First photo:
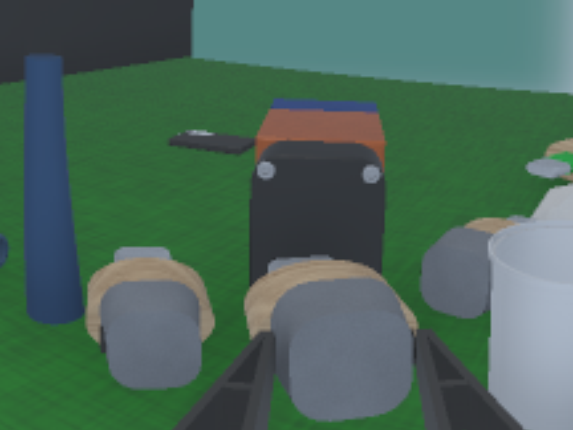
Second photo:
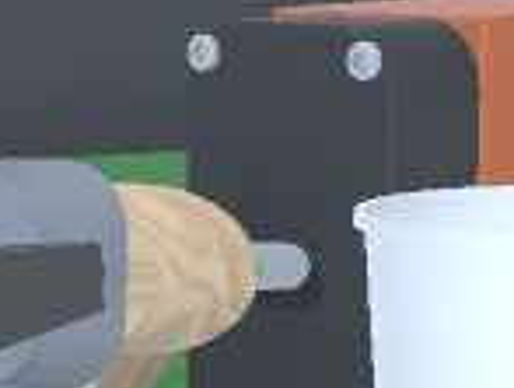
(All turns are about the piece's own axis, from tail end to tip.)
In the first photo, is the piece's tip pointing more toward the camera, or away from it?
Away
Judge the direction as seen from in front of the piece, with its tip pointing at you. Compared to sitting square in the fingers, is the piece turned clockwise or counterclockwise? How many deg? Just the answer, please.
Clockwise, 0.5 deg
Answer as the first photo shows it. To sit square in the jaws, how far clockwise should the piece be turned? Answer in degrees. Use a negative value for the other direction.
0.5
